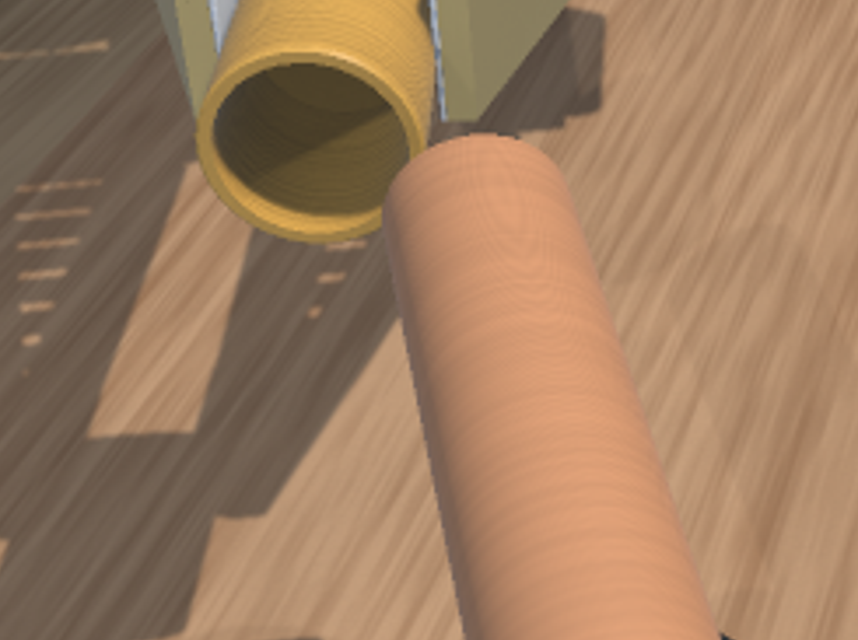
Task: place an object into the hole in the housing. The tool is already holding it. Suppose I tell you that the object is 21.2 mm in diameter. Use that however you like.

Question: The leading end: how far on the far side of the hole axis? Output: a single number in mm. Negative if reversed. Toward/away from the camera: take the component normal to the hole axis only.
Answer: 1.4
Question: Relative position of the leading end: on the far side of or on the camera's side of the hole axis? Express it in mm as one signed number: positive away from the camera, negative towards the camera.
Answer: 1.4
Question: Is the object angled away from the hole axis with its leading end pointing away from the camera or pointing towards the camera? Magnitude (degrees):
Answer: Towards, 3 degrees
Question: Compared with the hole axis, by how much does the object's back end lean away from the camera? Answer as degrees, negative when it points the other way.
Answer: 3
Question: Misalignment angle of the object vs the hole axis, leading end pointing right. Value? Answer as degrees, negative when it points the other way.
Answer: -11
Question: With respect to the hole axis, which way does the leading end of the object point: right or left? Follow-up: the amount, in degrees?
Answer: Left, 11 degrees
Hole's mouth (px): [311, 150]
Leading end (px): [478, 214]
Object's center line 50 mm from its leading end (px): [559, 518]
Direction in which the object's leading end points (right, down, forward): [-0.30, -0.61, 0.73]
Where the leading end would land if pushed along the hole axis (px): [479, 188]
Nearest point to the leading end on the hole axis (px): [305, 175]
